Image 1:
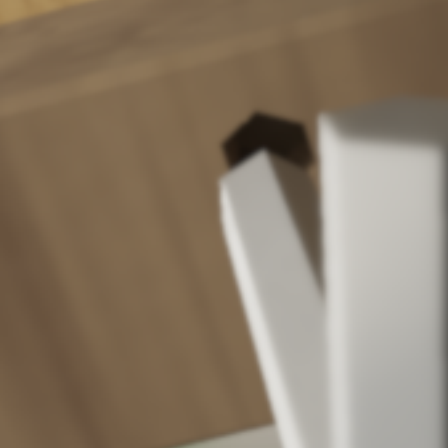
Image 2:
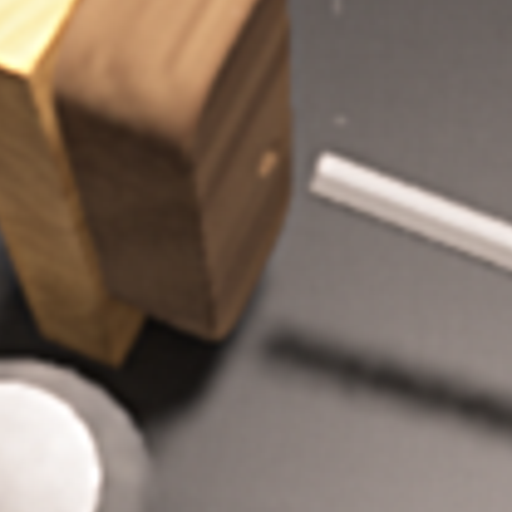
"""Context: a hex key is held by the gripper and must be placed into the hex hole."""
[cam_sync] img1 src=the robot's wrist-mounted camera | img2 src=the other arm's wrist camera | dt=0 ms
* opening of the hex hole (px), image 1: (269, 156)
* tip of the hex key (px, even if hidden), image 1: (266, 198)
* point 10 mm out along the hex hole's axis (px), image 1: (267, 207)
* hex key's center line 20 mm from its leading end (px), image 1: (298, 286)
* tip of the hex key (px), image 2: (314, 173)
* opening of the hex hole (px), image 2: (270, 155)
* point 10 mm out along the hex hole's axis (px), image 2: (323, 177)
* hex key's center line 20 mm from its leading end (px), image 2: (423, 216)
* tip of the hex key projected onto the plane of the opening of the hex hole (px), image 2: (270, 155)
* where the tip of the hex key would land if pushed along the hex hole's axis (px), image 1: (268, 156)
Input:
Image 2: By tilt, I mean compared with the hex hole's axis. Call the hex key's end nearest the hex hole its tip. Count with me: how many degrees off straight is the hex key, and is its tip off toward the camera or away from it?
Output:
10 degrees, toward the camera.
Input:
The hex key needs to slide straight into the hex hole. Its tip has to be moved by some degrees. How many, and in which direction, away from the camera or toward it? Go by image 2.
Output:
10 degrees, away from the camera.
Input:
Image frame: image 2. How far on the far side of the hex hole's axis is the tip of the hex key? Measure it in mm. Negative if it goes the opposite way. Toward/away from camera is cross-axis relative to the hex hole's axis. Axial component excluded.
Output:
-0.1
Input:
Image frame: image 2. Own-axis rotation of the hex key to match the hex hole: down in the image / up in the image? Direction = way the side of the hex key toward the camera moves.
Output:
down
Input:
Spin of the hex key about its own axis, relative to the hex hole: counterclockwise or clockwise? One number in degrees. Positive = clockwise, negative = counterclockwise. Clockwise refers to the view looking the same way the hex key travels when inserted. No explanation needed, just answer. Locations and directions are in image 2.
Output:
14
